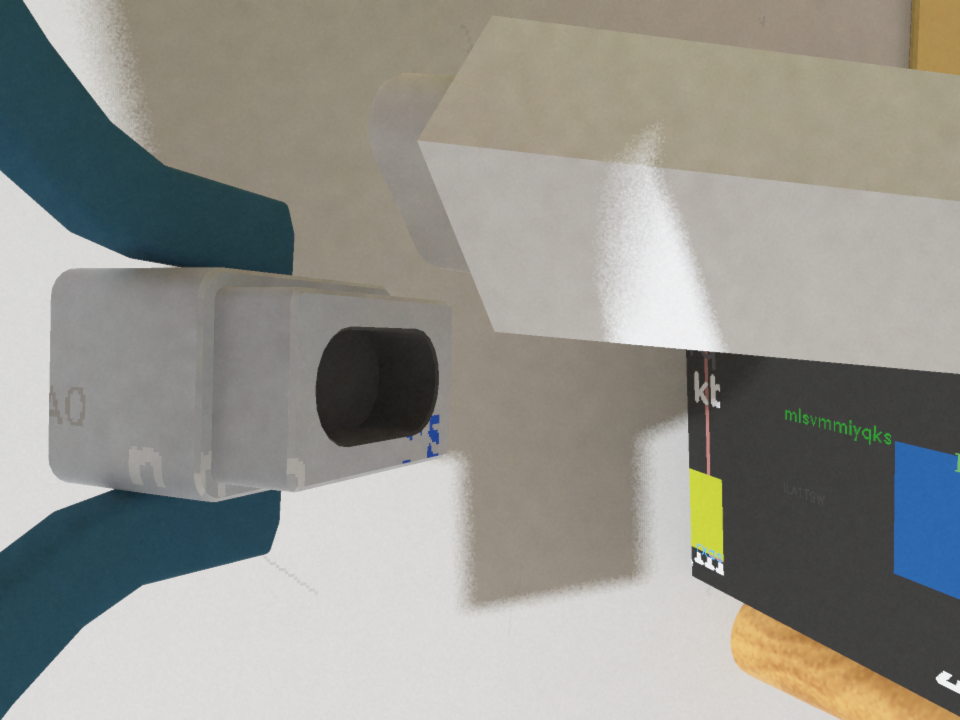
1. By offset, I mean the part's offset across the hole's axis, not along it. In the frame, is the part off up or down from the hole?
up
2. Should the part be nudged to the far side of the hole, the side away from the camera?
Yes
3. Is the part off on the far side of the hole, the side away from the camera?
No
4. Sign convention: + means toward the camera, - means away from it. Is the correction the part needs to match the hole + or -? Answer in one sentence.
The correction is -.
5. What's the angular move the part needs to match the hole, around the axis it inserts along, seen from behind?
36.5 degrees counterclockwise
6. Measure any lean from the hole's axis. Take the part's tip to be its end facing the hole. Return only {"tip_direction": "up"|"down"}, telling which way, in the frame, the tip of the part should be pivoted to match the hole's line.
{"tip_direction": "down"}
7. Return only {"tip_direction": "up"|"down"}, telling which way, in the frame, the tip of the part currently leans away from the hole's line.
{"tip_direction": "up"}
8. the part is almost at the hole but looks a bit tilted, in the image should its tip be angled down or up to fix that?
its tip should be angled down.
